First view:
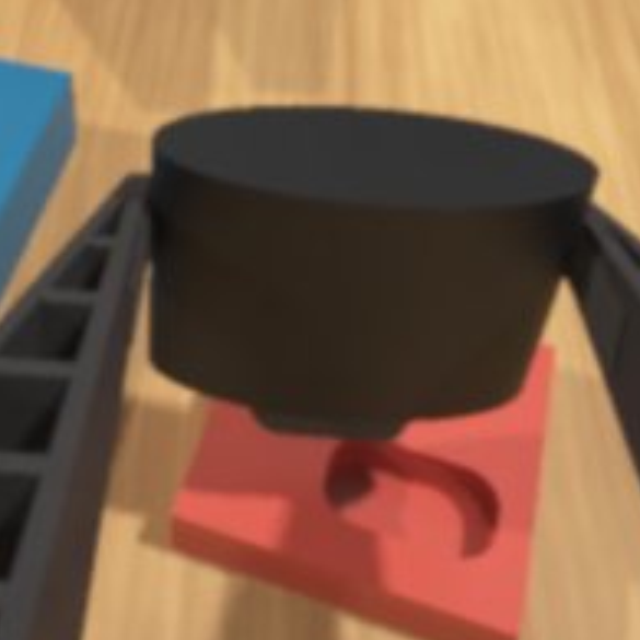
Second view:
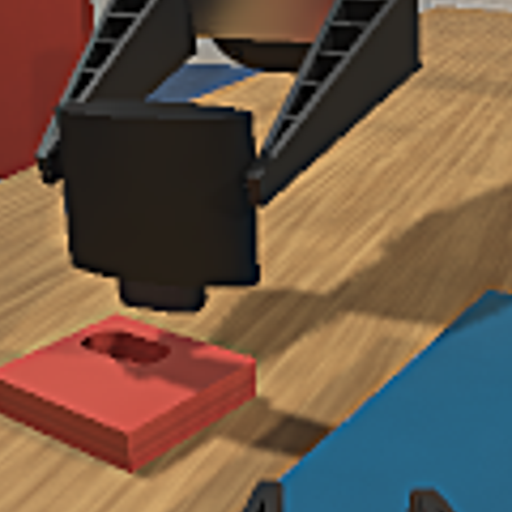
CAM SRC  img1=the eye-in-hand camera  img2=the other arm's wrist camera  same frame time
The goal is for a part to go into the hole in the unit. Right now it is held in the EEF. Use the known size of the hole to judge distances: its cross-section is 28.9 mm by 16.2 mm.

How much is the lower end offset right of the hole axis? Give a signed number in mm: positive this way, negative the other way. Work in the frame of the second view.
11.6

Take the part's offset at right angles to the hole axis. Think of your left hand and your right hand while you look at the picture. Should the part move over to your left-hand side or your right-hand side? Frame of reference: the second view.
It should move over to the left-hand side.

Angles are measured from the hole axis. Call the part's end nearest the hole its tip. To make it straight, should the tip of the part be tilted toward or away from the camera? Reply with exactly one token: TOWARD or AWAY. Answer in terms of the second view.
TOWARD

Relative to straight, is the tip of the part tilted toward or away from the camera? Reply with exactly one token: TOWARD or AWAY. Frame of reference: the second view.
AWAY

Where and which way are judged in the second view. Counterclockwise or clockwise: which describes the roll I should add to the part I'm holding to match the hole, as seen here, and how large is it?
Clockwise, 15°.

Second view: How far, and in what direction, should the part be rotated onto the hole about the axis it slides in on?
15 degrees clockwise

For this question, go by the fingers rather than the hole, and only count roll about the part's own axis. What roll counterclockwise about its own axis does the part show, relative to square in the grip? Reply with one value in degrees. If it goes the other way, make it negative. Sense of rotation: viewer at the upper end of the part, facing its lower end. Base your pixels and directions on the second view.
0

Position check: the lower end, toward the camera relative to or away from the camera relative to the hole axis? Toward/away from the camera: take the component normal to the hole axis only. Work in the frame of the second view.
toward

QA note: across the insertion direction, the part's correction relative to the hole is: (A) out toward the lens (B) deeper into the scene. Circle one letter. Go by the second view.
B
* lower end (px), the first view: [327, 404]
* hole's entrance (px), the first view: [411, 494]
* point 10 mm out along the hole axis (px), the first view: [420, 463]
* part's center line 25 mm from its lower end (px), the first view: [346, 304]
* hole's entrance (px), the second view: [125, 346]
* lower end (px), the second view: [163, 302]
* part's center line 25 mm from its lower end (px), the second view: [157, 218]
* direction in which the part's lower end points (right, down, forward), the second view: [0.05, 0.89, 0.45]
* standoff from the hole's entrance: 18.3 mm
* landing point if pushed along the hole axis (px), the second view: [165, 360]
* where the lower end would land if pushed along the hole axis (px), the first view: [317, 463]

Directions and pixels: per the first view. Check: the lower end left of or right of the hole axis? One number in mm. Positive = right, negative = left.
-16.1

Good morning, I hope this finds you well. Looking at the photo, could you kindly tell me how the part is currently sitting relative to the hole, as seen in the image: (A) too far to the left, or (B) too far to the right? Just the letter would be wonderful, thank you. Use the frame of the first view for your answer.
A

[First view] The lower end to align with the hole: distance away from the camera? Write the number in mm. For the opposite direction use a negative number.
-0.2
